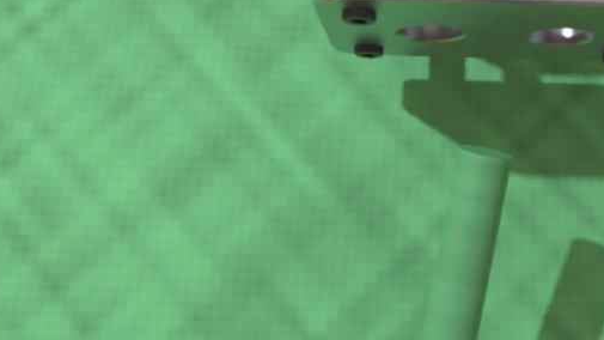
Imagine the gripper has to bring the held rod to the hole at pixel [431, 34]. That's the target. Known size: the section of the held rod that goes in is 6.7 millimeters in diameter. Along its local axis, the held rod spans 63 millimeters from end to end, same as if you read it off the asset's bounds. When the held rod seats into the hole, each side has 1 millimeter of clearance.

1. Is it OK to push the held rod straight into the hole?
Not yet. Tilt the held rod's tail end 10 degrees to the right and 15 degrees nearer to the camera, pivoting on its leading end. Shift the held rod 7.1 mm to the left and 2.5 mm further from the camera. Then guide it straight in.
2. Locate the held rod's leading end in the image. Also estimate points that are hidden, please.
(485, 151)
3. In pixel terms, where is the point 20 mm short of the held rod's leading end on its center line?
(454, 314)
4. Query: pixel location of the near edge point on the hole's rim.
(430, 25)
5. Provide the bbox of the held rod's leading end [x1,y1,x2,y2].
[458, 144, 512, 158]
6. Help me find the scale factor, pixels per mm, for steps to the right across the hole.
7.7
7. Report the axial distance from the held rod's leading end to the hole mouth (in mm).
15.3 mm
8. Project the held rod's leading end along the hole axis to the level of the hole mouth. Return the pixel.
(486, 30)
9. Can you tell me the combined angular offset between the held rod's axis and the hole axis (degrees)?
18 degrees
